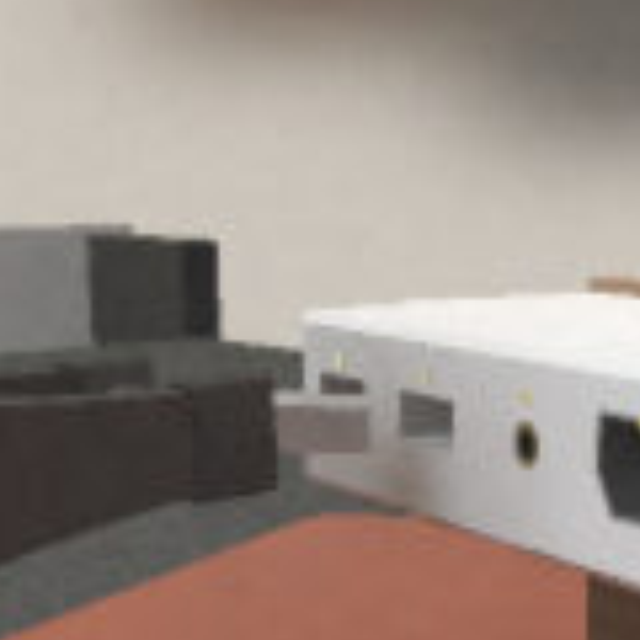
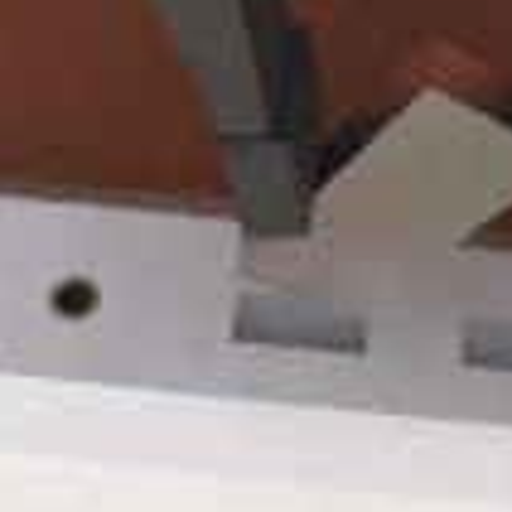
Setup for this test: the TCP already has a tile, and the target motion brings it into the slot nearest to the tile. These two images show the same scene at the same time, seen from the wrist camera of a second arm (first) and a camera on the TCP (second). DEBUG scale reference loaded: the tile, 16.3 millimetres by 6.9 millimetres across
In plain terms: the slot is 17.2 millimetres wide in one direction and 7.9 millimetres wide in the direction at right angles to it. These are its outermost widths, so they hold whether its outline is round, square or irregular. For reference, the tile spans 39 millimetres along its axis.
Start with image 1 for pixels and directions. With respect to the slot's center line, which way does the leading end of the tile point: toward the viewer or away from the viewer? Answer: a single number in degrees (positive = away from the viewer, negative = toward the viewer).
-25
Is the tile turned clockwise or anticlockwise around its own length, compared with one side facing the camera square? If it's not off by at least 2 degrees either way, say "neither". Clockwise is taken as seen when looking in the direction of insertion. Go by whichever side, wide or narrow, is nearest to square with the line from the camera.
clockwise
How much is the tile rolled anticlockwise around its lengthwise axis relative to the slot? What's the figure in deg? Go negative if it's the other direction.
0
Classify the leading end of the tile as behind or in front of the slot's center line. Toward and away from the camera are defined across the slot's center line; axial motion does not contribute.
in front
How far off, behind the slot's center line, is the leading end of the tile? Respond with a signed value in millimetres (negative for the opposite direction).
-1.1
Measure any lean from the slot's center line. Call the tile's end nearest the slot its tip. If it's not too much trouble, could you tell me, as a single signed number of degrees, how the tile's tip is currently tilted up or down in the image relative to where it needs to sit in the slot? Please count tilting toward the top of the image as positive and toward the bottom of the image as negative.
-6°
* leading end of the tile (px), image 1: (368, 423)
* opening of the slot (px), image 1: (426, 420)
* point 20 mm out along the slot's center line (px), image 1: (309, 430)
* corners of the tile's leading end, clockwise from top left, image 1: (367, 394), (371, 408), (370, 454), (366, 438)
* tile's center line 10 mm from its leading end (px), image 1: (302, 421)
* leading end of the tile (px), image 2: (297, 275)
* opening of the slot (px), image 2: (301, 322)
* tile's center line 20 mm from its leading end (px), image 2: (389, 194)
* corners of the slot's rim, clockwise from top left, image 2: (237, 289), (370, 304), (366, 355), (230, 341)
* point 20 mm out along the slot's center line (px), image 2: (313, 226)
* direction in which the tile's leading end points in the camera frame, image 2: [-0.61, 0.36, 0.71]
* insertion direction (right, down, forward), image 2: [-0.21, 0.49, 0.84]
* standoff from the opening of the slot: 10.6 mm
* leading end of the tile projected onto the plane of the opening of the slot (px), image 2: (292, 323)
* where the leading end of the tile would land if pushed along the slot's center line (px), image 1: (429, 418)
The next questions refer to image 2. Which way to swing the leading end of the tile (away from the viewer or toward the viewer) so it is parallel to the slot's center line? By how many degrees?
3 degrees toward
